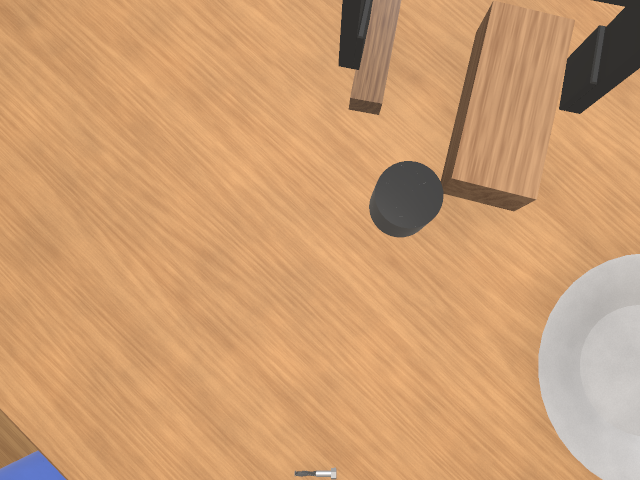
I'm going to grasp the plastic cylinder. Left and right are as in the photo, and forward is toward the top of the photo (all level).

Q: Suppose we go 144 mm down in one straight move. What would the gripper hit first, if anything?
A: The block
